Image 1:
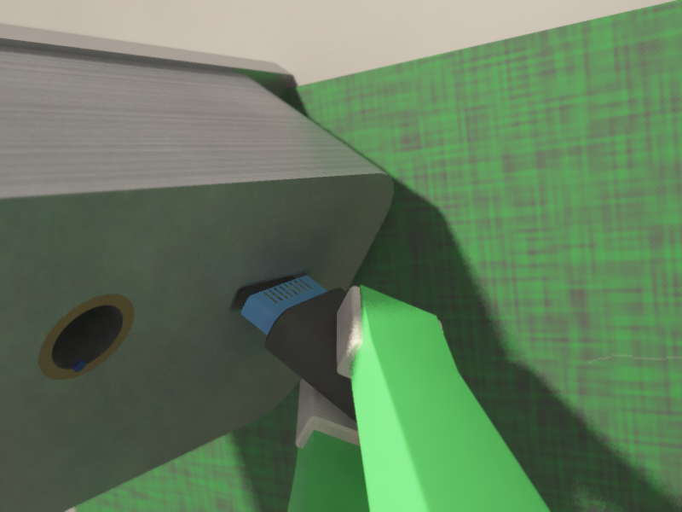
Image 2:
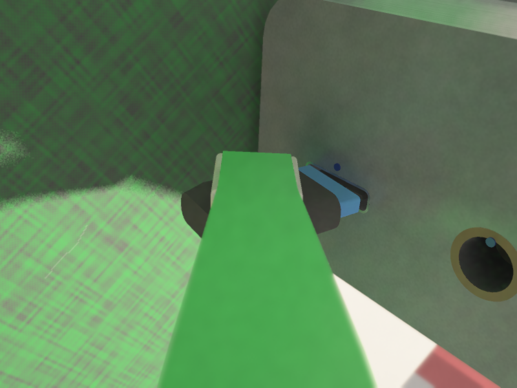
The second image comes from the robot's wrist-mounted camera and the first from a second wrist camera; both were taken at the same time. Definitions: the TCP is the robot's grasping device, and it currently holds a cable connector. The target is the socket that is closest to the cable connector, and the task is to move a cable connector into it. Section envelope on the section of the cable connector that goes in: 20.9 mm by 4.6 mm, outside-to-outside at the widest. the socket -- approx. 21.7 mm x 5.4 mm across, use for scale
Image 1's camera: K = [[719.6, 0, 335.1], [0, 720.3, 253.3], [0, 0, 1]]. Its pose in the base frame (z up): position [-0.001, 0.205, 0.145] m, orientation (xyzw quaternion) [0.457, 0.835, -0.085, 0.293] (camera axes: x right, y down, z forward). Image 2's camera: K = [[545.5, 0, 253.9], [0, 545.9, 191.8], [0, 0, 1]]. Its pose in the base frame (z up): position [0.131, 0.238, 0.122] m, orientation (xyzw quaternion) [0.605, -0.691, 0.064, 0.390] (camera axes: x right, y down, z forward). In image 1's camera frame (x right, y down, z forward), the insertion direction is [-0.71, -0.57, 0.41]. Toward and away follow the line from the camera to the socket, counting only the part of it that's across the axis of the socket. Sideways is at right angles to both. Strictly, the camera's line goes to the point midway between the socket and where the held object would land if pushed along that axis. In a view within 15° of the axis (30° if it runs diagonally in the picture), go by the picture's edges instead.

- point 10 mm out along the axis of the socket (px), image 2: (307, 196)
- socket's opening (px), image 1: (271, 289)
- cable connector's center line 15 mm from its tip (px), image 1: (333, 338)
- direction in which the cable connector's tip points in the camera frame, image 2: [0.84, -0.22, 0.49]
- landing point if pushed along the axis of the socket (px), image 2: (335, 186)
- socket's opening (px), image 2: (335, 186)
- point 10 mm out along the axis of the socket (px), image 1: (307, 320)
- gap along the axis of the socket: 1.1 mm
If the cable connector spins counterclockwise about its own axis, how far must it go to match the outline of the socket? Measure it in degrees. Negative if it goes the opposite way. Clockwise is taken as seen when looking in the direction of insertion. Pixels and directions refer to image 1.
1
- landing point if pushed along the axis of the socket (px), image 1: (271, 289)
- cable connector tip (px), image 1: (275, 293)
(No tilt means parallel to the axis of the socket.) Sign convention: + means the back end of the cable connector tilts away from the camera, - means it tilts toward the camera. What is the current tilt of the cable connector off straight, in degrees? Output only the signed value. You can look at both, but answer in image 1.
+5
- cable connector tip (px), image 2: (332, 187)
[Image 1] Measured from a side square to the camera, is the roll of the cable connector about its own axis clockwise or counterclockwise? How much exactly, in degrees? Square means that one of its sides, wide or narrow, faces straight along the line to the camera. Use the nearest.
counterclockwise, 30 deg
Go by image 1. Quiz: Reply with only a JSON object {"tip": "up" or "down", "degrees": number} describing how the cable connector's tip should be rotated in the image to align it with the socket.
{"tip": "up", "degrees": 3}
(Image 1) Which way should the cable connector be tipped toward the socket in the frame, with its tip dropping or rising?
rising
